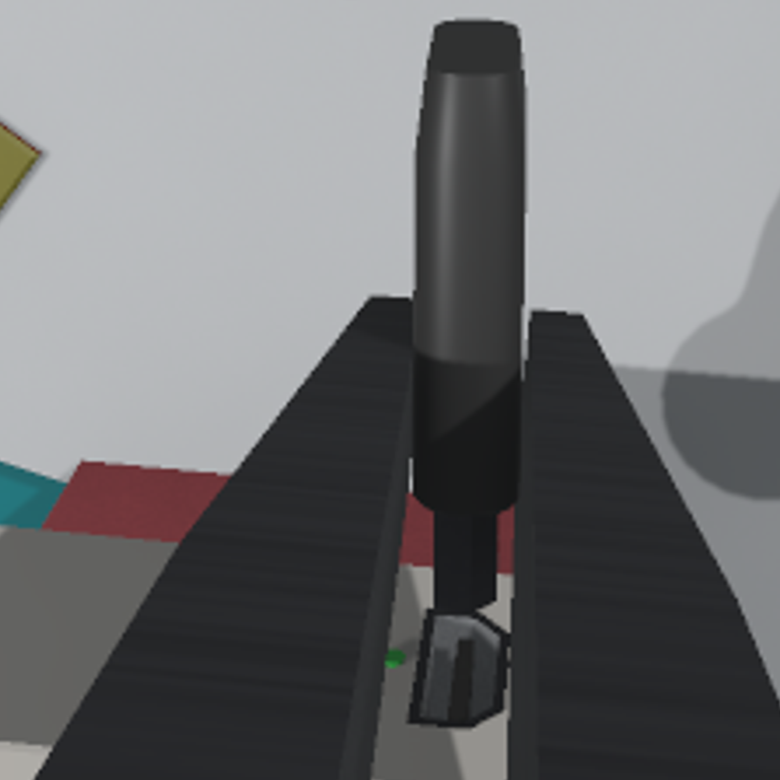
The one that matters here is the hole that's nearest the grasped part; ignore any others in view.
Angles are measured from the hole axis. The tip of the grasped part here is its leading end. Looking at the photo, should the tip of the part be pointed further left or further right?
It should be pointed further left.
